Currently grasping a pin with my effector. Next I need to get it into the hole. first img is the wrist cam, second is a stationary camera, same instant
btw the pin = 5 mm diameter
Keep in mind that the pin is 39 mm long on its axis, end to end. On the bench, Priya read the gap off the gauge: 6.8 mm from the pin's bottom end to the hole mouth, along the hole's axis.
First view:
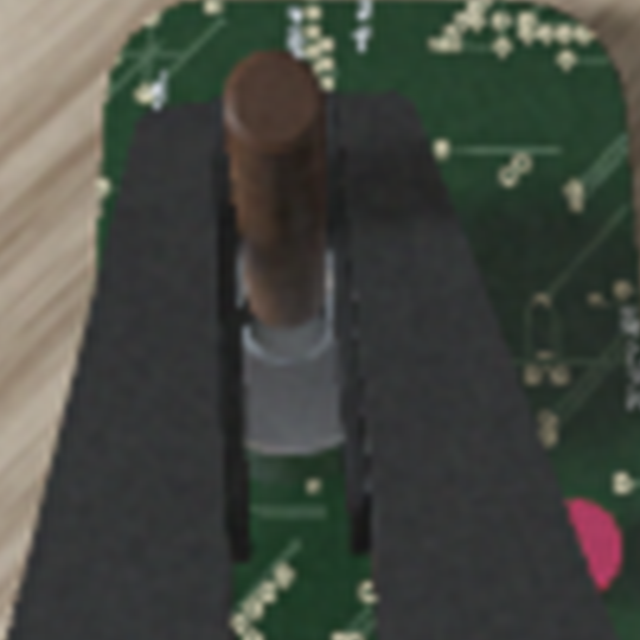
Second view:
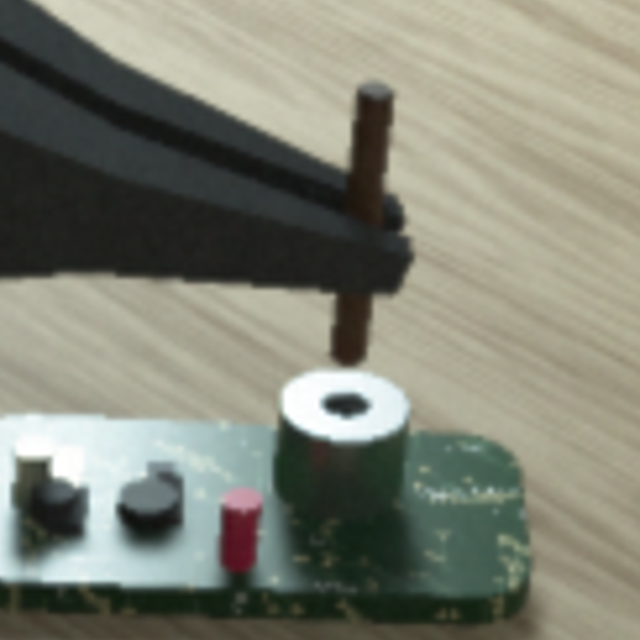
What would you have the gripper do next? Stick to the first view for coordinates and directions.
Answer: It's lined up and straight, so push it straight in.
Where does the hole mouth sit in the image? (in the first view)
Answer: (286, 308)
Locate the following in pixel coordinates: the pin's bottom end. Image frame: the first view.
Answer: (285, 288)
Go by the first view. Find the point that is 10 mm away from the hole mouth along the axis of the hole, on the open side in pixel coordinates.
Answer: (284, 270)
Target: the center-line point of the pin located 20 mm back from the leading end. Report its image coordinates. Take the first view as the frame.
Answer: (280, 202)
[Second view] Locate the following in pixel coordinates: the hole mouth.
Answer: (345, 404)
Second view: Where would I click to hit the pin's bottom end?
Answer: (347, 358)
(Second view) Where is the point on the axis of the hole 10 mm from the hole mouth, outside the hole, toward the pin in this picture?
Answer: (352, 336)
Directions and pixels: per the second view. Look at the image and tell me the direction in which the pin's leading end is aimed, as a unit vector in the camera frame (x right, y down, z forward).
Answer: [-0.13, 0.93, 0.34]
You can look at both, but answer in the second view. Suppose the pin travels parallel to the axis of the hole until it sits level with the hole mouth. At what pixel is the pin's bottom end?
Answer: (343, 404)
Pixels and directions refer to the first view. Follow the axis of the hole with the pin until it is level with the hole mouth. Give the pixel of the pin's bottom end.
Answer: (287, 313)
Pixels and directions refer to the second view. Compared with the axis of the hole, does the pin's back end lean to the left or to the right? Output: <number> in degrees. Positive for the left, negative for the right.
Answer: 0.0
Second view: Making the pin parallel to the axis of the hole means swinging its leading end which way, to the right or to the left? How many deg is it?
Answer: 0.0°
